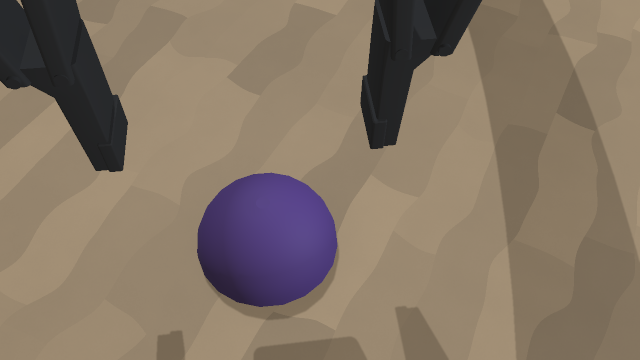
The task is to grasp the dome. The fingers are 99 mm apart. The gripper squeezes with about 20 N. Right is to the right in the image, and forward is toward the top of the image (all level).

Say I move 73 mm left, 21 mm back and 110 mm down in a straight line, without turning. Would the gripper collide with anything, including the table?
Yes
